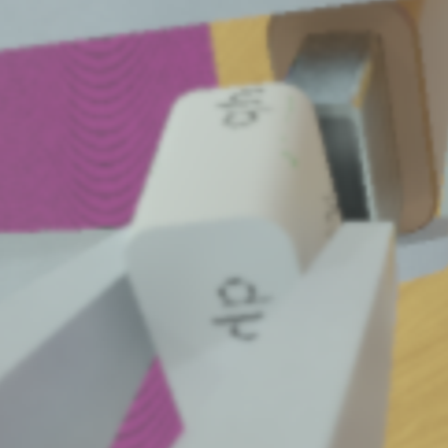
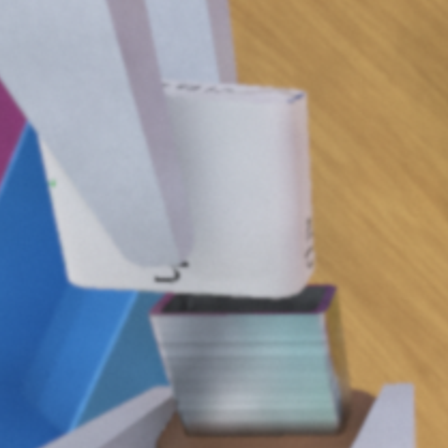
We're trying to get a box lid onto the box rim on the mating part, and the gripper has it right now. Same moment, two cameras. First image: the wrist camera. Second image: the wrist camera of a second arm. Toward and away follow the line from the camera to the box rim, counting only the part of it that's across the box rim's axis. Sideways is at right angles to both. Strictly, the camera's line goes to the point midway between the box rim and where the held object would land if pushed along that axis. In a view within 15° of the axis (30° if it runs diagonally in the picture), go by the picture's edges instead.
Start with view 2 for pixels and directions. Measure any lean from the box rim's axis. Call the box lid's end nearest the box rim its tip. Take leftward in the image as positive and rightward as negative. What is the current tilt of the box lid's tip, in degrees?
6°

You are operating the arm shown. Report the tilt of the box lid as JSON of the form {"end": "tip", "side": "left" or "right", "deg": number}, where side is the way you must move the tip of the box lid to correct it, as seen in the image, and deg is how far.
{"end": "tip", "side": "right", "deg": 6}

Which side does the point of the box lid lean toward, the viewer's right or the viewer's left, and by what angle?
The viewer's left, 6°

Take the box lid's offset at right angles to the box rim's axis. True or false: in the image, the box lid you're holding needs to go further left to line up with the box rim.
False

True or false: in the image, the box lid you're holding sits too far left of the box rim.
True

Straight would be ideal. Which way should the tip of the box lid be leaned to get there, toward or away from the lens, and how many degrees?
Away from the lens, 2°

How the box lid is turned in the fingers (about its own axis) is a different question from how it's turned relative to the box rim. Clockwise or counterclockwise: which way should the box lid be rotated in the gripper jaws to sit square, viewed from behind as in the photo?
Clockwise

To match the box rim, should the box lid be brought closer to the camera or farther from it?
Farther

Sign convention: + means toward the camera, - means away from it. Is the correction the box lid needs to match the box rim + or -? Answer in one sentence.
The correction is -.

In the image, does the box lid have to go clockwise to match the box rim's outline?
Yes.

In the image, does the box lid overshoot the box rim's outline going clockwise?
No.
